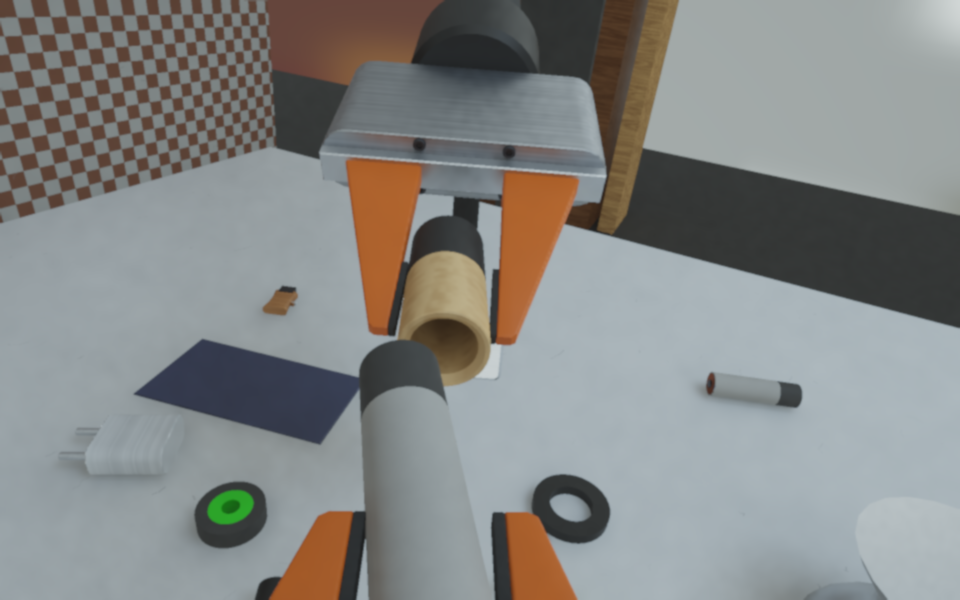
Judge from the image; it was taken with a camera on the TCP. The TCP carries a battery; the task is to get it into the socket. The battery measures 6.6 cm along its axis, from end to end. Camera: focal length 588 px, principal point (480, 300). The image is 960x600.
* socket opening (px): (443, 351)
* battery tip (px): (399, 371)
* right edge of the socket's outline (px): (478, 353)
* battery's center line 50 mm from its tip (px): (425, 566)
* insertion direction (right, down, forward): [-0.03, -0.53, 0.85]

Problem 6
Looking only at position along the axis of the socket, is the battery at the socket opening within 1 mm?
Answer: no
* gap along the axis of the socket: 22.7 mm
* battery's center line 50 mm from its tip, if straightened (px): (371, 572)
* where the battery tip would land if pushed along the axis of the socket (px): (406, 316)

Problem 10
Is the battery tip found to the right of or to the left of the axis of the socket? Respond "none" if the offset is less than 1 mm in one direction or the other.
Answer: left

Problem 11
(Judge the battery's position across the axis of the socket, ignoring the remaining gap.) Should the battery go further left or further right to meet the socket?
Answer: right

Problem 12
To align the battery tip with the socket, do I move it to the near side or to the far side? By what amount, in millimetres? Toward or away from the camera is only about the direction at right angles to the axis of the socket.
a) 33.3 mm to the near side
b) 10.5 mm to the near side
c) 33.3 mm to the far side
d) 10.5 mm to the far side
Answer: d

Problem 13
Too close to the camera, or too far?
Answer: Too close.

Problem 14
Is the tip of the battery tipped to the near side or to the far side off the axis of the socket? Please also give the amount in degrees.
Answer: far side, 1.4°

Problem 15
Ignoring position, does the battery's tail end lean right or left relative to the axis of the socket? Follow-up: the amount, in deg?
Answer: right, 9.7°

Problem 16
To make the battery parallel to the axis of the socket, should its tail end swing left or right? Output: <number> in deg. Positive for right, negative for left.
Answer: -9.7
